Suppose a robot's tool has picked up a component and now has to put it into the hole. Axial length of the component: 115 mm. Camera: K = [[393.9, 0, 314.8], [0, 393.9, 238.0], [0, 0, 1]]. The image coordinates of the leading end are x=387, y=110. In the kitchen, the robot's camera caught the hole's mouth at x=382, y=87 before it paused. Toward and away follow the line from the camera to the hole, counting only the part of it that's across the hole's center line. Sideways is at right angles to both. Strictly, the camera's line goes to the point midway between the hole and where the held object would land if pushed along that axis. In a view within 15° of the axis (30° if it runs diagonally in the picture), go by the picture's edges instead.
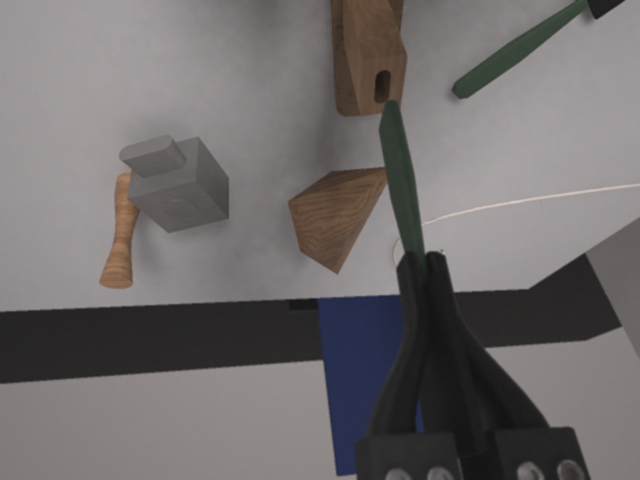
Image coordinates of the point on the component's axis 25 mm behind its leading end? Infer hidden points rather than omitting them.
x=396, y=159
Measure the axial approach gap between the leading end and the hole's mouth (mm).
21.8
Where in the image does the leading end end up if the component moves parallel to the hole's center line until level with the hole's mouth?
x=376, y=72
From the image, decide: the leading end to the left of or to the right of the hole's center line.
Left
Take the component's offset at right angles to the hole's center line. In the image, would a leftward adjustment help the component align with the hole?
No
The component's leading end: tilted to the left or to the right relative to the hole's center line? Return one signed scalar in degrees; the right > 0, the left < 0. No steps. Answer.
3
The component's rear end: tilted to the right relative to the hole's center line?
No
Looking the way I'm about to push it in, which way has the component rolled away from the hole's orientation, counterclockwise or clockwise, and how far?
Clockwise, 8°.
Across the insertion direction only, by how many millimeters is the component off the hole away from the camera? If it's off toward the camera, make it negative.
-8.3 mm
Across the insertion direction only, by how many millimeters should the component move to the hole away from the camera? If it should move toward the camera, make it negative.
+8.3 mm
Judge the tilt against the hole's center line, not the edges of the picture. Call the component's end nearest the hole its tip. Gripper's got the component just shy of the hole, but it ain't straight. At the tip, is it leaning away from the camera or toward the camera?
Away
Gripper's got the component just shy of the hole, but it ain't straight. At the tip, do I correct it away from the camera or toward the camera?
Toward
